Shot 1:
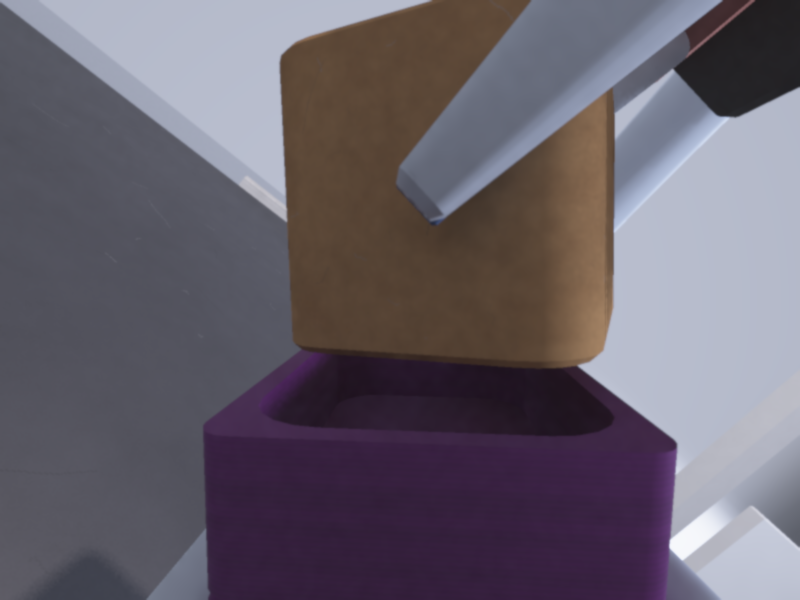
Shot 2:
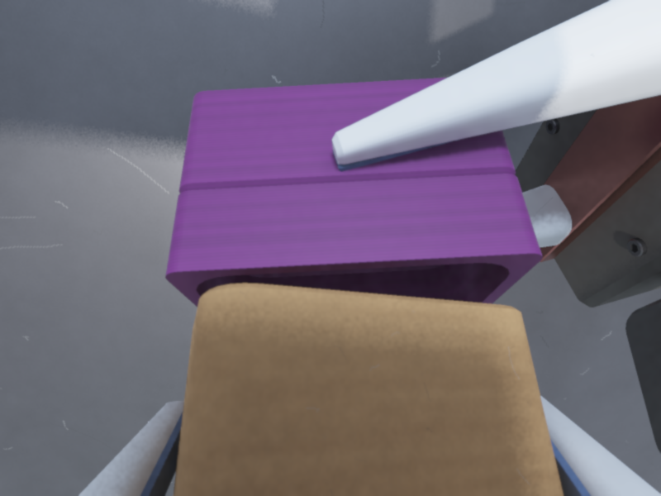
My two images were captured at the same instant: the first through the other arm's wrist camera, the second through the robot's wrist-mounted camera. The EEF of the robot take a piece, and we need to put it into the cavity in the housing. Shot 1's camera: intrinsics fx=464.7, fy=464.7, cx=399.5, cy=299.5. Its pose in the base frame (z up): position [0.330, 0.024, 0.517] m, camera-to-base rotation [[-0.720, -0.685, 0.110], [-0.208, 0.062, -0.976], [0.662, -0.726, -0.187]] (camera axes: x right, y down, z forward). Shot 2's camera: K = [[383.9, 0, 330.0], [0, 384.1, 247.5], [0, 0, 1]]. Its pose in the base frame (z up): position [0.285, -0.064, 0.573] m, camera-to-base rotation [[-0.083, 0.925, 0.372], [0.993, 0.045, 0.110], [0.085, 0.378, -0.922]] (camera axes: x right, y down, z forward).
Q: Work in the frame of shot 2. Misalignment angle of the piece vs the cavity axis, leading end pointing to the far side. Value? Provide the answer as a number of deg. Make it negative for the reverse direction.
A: -2

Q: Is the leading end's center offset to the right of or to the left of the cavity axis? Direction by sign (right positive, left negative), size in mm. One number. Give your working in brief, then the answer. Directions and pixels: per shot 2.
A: Leading end at [350, 321], cavity at [351, 304]
Gap along the axis ≈ 5.9 mm
Pushed straight in, it lands at [348, 292]
Its miss has a component of 1.3 px left
Scale that way ≈ 4.72 px/mm
Offset = 1.3 / 4.72 = 0.3 mm
=> -0.3

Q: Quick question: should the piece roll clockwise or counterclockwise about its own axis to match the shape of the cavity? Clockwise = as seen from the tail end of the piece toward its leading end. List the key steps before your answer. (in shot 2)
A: Across its leading end, its midline runs from [201, 312] to [467, 327]
Matched to the cavity, that would run from [208, 325] to [494, 316]
So it's rolled about 22° clockwise
=> counterclockwise

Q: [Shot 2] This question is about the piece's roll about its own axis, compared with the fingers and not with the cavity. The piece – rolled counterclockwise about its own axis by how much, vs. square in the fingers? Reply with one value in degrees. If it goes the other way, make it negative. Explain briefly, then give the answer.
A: Across its leading end, its midline runs from [201, 312] to [467, 327]
Square in the fingers, that would run from [207, 325] to [493, 316]
So it's rolled about 21° clockwise
=> -21

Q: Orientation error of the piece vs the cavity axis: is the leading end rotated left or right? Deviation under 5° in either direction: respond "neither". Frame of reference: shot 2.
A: neither

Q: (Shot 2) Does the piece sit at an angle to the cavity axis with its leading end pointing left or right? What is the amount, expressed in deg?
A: right, 1°

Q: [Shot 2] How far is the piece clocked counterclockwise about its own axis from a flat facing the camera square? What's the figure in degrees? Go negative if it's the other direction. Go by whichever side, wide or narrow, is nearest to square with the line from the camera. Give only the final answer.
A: -24

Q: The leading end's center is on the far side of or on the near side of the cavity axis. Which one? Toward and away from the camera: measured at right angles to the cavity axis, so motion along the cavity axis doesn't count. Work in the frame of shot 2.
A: near side

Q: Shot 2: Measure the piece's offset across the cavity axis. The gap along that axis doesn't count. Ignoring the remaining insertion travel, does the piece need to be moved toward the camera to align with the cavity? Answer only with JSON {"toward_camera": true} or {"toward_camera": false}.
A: {"toward_camera": false}
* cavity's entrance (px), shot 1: [431, 360]
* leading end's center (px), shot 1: [482, 324]
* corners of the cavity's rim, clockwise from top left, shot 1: [232, 424], [343, 327], [520, 331], [644, 439]
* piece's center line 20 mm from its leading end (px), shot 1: [480, 197]
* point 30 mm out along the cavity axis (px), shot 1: [435, 169]
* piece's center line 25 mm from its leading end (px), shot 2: [358, 467]
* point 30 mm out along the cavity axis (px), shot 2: [361, 458]
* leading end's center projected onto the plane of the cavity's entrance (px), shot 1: [481, 360]
